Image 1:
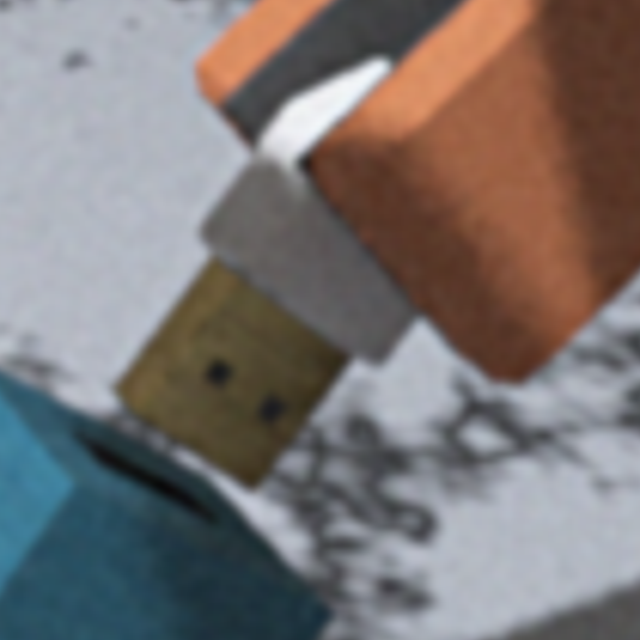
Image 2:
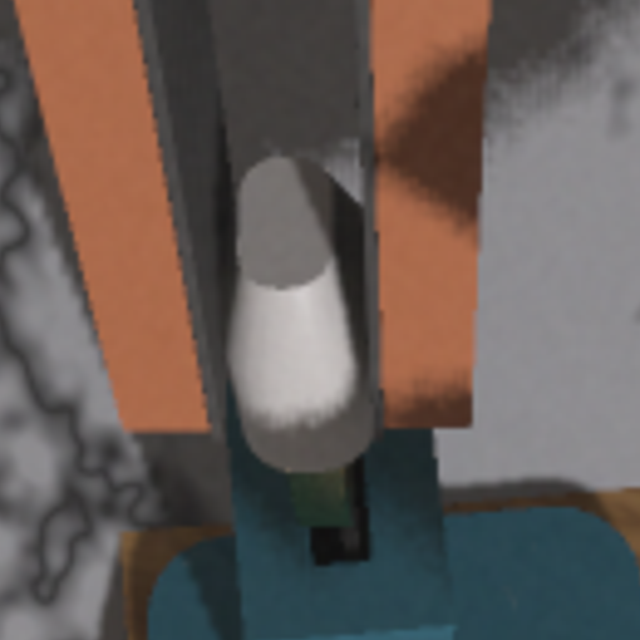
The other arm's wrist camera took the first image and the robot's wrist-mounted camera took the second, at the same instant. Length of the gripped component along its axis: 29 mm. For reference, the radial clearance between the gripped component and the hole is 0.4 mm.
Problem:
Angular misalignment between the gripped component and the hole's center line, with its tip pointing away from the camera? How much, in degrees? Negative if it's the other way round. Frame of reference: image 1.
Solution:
-5
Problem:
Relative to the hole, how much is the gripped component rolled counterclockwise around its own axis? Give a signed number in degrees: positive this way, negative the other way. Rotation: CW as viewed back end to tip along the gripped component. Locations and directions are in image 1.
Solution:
-6
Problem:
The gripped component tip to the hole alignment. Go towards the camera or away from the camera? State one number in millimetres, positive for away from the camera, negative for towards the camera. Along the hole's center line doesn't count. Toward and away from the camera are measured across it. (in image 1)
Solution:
-1
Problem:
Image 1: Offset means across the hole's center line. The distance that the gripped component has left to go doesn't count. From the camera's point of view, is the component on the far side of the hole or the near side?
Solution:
The far side
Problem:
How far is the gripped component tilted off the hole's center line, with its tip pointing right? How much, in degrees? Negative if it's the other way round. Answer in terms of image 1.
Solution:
-2
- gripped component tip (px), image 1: (181, 444)
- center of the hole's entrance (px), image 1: (147, 479)
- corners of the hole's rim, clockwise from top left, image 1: (65, 427), (192, 491), (228, 531), (99, 467)
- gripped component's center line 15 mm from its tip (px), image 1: (310, 269)
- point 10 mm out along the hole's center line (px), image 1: (230, 361)
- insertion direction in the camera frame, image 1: [-0.56, 0.83, 0.08]
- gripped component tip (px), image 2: (326, 463)
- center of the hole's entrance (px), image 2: (336, 493)
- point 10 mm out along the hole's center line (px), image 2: (332, 437)
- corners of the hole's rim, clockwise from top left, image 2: (299, 426), (359, 421), (373, 561), (312, 566)
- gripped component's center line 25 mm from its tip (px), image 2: (292, 267)
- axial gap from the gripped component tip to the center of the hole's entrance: 3 mm
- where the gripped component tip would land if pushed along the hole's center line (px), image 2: (327, 480)
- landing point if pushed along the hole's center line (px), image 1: (155, 481)
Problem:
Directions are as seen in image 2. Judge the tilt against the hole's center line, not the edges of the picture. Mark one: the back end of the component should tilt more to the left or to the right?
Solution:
right
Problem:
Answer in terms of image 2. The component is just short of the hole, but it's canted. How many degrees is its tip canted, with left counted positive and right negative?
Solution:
-3°
